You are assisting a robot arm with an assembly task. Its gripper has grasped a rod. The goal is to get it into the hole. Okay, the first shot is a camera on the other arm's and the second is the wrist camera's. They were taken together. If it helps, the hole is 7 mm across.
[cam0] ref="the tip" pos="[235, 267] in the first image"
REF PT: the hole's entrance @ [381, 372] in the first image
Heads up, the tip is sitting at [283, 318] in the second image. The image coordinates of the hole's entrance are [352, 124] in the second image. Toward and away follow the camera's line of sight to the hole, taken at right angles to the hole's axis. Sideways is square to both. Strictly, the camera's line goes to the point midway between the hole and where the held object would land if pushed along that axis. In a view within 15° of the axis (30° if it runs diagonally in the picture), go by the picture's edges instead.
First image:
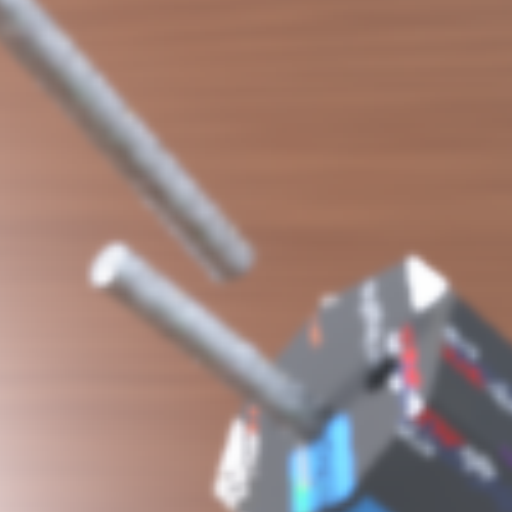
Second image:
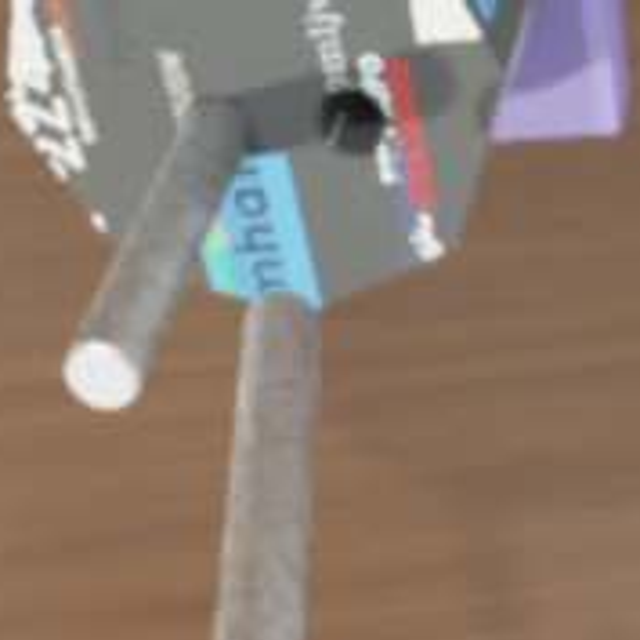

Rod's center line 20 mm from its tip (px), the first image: [144, 164]
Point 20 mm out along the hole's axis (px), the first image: [281, 289]
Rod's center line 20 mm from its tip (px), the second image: [272, 468]
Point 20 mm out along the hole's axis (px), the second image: [305, 241]
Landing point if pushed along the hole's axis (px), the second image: [351, 148]
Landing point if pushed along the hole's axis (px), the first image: [379, 384]

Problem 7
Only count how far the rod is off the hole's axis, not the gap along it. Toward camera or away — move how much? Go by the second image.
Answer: 2.5 mm toward the camera.

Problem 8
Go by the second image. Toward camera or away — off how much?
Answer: 2.5 mm away from the camera.

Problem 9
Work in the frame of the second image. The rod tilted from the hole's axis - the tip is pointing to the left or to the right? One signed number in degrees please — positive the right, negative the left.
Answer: -10.4

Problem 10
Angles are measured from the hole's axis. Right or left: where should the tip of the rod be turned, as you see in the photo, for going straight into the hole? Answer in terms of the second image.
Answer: right

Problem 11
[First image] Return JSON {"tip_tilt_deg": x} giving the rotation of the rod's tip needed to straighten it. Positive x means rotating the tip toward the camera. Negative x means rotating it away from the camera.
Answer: {"tip_tilt_deg": 7.1}
